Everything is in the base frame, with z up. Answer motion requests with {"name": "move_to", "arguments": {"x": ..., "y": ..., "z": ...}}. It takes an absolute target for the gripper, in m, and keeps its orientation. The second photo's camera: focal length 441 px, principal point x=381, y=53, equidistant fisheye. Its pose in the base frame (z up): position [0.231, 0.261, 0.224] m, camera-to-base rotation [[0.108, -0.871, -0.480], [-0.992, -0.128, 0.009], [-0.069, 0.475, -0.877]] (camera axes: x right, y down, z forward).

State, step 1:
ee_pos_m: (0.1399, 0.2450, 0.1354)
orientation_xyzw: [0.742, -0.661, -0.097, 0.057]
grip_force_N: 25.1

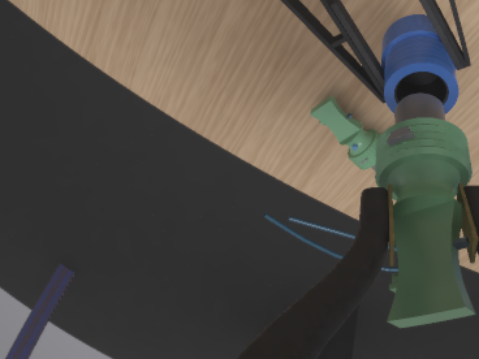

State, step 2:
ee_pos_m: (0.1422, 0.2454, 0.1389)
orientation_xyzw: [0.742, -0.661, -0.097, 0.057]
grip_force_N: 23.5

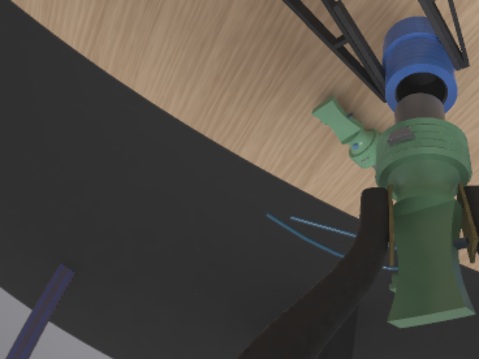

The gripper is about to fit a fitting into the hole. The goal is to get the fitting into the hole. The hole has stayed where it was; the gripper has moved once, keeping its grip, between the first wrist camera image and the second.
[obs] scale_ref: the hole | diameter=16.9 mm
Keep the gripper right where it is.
{"name": "move_to", "arguments": {"x": 0.1422, "y": 0.2454, "z": 0.1389}}
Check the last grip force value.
23.5 N
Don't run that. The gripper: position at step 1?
(0.1399, 0.2450, 0.1354)
